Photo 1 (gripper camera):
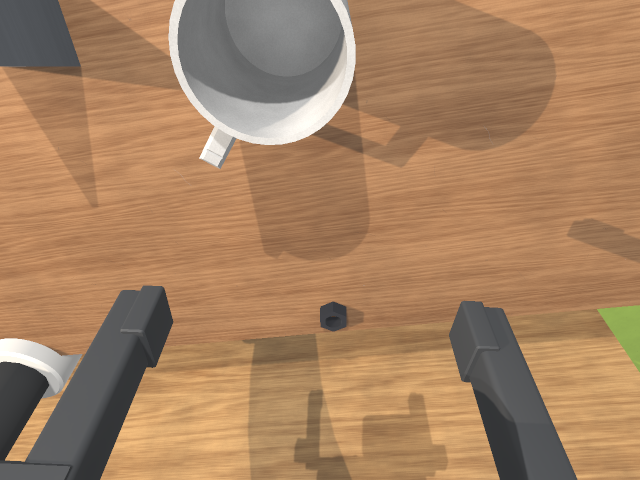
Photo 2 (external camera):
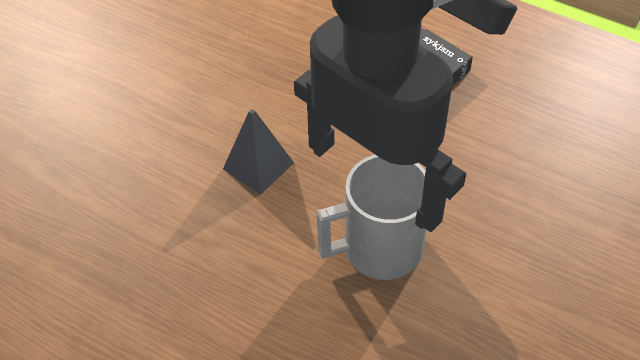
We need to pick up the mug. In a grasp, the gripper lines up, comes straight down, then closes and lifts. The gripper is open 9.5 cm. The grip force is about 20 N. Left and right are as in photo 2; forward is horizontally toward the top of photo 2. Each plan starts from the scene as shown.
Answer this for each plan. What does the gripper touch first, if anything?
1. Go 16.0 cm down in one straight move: The mug
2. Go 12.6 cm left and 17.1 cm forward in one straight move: Nothing
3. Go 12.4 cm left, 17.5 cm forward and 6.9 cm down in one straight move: Nothing
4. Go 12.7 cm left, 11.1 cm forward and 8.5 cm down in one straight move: Nothing
